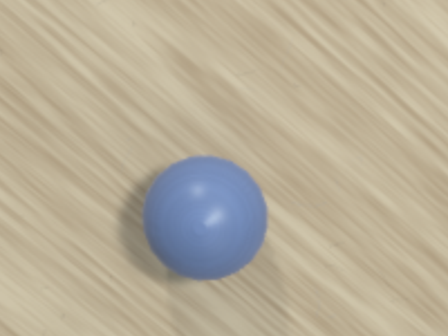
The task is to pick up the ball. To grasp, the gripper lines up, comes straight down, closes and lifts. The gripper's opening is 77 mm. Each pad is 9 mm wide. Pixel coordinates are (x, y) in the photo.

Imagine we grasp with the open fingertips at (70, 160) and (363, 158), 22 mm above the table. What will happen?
A finger catches its edge, and pushes it aside.
